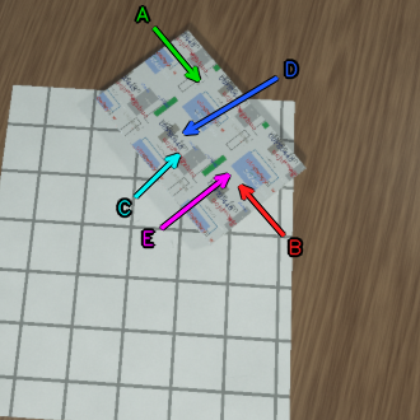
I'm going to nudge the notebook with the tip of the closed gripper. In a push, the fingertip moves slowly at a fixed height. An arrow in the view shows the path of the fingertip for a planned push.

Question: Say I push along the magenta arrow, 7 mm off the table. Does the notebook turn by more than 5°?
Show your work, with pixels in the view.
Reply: The push goes from [162, 227] to [227, 175].
In the view, it goes mostly right.
The center of mass is at [198, 134].
The push's line passes below the center of mass.
Pushing right, below the center of mass, turns it counterclockwise.
Answer: Yes
